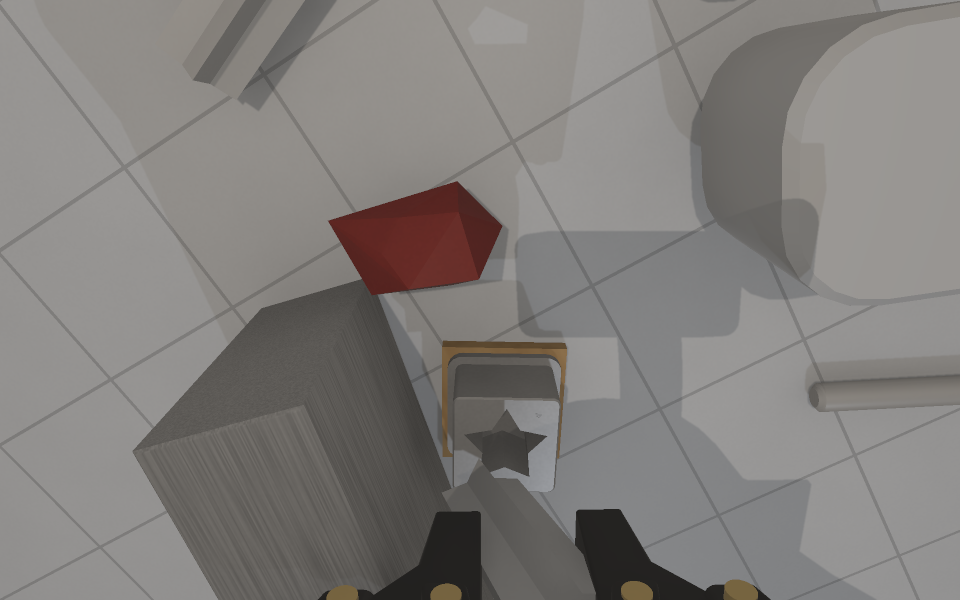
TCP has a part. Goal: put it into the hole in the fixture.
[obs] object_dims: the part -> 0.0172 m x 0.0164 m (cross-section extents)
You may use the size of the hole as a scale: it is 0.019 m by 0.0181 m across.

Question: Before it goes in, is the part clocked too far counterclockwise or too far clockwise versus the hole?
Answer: counterclockwise
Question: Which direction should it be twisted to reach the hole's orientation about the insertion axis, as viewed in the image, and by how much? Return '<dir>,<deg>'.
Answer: clockwise,2
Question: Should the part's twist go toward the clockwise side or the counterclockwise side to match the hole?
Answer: clockwise
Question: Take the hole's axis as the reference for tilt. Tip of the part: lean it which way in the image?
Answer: Right
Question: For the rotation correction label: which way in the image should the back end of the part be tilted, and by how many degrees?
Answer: Left, 18°
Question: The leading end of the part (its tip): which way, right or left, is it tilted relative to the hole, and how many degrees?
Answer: Left, 18°
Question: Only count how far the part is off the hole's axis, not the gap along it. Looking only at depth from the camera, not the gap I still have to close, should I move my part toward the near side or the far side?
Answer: Toward the near side.
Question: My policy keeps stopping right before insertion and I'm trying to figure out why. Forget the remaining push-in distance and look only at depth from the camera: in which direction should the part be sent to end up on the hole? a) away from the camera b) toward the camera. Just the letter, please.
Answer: b
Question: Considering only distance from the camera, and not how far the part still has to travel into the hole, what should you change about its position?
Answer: Move it closer to the camera
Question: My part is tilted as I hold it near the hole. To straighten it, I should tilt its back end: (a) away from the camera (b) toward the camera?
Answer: a
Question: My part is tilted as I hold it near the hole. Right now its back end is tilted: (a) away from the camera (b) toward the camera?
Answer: b
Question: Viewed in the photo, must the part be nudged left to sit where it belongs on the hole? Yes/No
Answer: No
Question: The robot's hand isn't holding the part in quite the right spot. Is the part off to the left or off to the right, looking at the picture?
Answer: It's off to the left.
